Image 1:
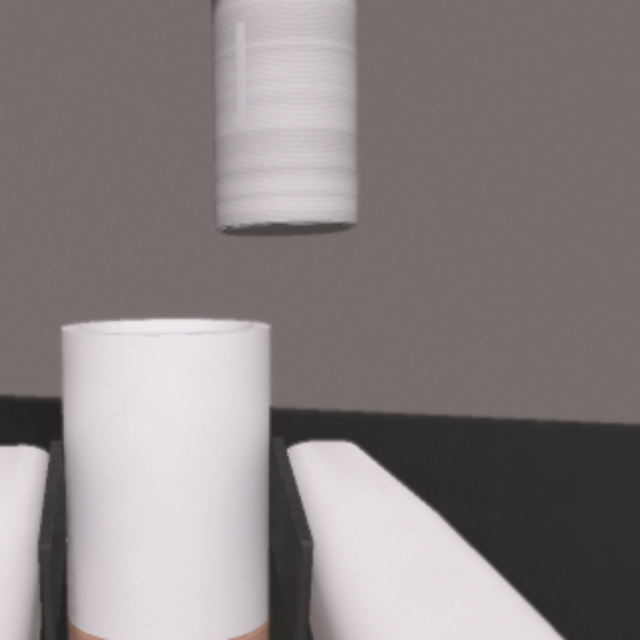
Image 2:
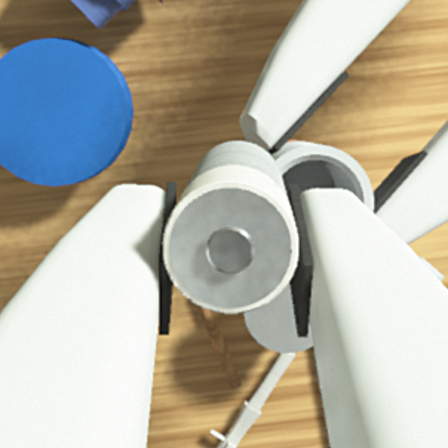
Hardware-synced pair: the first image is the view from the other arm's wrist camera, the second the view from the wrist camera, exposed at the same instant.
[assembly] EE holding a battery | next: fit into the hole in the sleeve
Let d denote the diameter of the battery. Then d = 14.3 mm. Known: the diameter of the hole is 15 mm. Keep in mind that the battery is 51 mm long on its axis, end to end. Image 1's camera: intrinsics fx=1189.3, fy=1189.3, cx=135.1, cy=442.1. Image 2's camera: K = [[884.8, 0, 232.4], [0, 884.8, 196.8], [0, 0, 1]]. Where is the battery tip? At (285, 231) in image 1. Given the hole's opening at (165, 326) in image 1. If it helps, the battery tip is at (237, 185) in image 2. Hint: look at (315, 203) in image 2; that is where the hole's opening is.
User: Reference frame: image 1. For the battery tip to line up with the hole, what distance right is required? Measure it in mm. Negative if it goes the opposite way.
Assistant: -12

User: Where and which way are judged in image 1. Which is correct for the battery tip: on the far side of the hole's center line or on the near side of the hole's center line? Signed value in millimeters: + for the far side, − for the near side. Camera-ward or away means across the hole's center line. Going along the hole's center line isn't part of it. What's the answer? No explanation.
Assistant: +8

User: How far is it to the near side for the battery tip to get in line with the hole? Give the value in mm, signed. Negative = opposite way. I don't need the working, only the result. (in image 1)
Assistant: +8

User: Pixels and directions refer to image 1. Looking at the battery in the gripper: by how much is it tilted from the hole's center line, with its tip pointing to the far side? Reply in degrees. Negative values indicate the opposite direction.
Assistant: -5

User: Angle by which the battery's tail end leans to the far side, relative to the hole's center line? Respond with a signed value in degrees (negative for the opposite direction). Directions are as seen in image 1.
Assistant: +5

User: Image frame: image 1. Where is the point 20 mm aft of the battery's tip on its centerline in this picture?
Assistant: (283, 27)

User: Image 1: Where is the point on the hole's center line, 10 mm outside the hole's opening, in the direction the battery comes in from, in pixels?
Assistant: (164, 221)

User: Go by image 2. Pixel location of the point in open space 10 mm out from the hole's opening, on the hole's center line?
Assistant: (323, 209)

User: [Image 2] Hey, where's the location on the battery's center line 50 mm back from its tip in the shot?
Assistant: (230, 248)

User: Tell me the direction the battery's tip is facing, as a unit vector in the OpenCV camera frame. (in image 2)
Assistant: [0.02, -0.15, 0.99]

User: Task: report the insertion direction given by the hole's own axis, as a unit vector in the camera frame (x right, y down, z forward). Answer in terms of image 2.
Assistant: [-0.03, -0.08, 1.00]

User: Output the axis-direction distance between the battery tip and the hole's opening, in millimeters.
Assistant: 9 mm

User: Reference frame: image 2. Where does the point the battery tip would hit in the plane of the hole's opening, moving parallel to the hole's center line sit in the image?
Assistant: (235, 181)

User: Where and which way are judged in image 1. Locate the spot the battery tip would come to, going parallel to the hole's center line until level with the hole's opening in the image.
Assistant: (284, 319)

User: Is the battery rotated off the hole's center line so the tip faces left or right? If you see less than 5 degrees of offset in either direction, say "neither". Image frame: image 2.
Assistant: neither

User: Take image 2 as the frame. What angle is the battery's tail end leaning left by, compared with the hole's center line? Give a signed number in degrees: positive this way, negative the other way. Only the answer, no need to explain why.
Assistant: +3

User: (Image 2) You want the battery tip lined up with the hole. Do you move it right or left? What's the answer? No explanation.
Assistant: Right

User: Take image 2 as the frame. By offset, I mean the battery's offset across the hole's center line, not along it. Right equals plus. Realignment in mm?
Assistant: 14 mm
